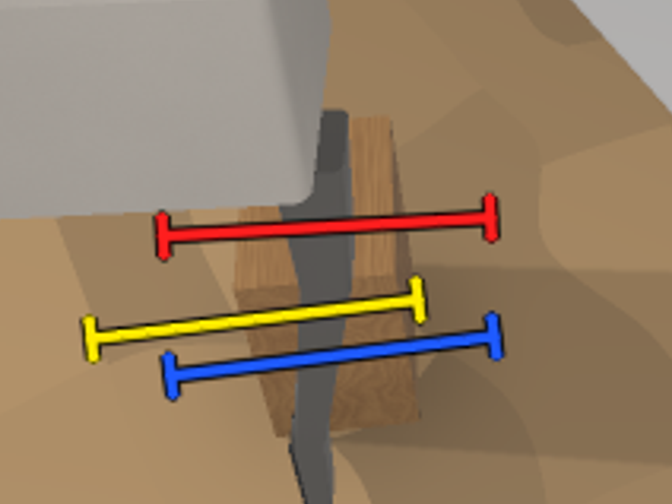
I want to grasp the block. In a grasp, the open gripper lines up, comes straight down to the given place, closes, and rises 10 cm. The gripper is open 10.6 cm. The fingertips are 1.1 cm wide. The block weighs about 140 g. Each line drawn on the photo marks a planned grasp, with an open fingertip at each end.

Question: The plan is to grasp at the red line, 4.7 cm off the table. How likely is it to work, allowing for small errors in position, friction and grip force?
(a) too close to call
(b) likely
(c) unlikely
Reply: b
